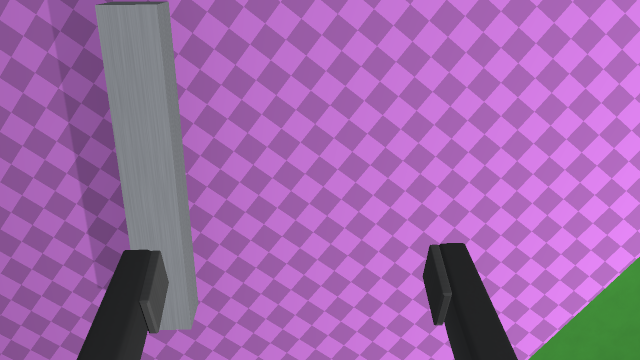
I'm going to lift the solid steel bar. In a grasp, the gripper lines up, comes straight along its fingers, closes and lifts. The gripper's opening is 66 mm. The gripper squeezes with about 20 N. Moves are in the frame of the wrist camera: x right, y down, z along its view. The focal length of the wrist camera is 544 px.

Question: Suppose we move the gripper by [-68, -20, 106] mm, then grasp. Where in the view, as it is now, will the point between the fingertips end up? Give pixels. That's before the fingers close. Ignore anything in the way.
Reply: [155, 182]

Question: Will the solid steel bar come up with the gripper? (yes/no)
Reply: yes

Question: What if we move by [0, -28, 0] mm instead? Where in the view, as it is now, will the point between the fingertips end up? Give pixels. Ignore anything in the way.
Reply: [296, 153]

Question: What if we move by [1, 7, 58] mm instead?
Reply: [305, 259]
